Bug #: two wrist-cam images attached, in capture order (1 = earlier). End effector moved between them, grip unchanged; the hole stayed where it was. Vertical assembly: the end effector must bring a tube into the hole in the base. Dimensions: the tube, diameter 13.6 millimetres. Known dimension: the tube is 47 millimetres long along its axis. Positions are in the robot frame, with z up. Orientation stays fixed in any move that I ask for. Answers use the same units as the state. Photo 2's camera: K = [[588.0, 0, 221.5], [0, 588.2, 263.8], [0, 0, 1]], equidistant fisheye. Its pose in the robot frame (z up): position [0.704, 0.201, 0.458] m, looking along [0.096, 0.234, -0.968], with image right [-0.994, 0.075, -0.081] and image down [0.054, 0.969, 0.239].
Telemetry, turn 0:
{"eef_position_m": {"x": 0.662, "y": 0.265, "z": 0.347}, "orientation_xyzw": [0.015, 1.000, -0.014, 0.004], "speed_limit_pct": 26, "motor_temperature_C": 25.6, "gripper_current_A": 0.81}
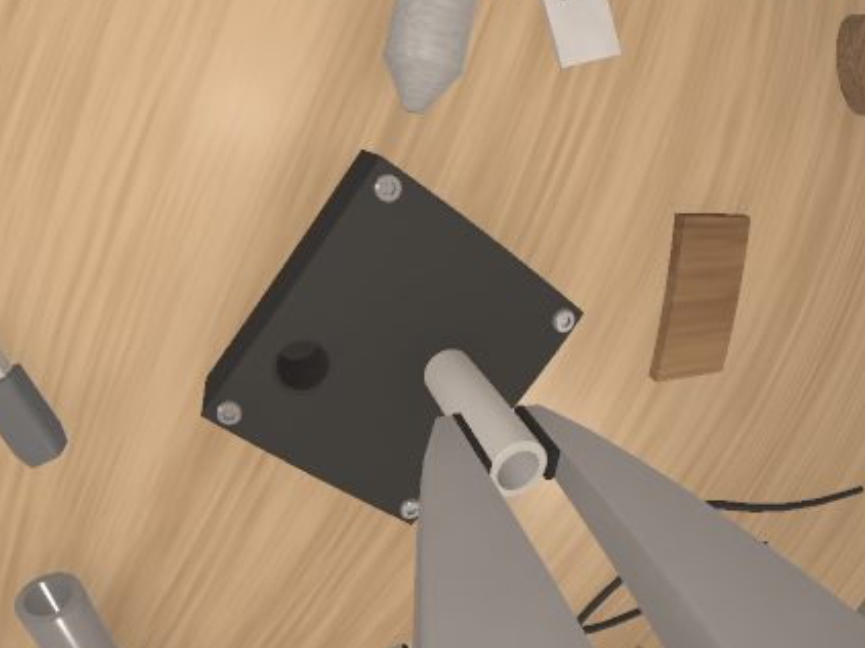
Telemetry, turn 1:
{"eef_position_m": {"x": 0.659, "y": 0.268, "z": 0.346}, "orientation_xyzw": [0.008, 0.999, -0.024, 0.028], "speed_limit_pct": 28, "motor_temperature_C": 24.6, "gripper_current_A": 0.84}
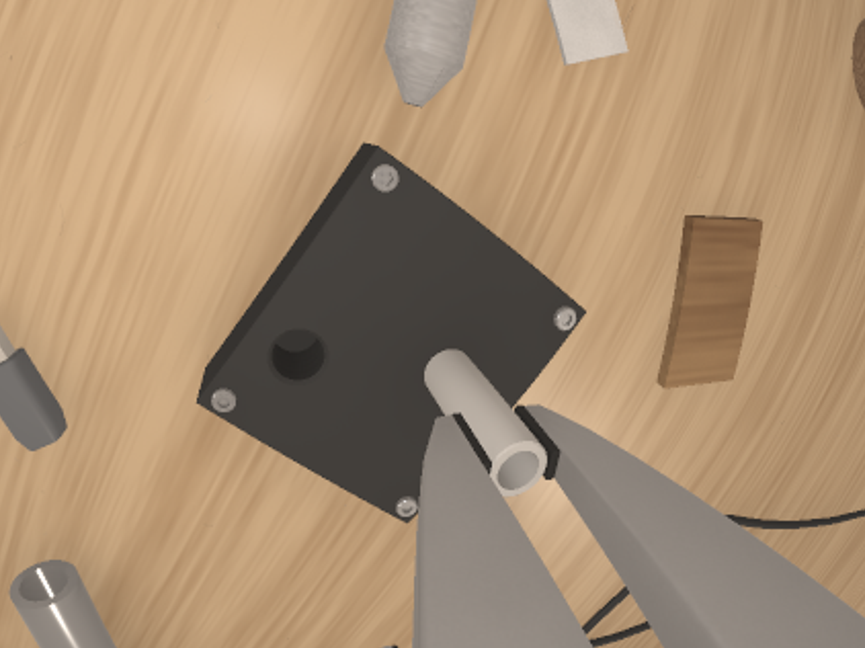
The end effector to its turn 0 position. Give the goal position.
{"x": 0.662, "y": 0.265, "z": 0.347}
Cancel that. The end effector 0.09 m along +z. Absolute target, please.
{"x": 0.659, "y": 0.268, "z": 0.436}
